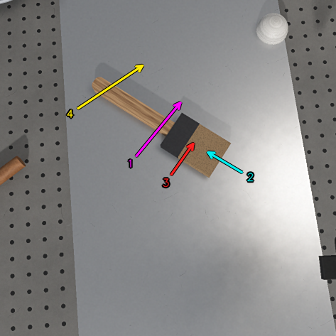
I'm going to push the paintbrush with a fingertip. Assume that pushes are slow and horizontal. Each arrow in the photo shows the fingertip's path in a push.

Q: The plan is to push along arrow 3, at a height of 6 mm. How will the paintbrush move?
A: It slides, and turns counterclockwise by about 15° (seen from above).
